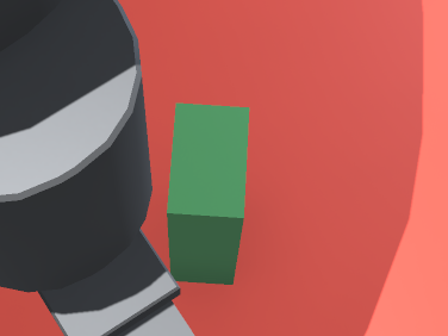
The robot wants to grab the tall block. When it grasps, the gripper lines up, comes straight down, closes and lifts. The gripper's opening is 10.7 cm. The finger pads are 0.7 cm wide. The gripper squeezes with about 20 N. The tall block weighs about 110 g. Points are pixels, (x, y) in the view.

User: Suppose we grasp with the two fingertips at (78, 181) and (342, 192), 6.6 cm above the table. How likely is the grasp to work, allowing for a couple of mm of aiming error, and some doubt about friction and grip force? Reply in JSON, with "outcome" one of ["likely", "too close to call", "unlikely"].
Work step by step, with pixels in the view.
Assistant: Way in: clear.
The fingers overlap it by 3.2 cm from their tips.
Width at the pads: 2.8 cm
Once gripped, the pads press on it head-on.
Weight: about 110 g
Center of mass: (206, 201), 0.1 cm horizontally from the middle of where it's gripped
The pads can hold that.
Answer: {"outcome": "likely"}
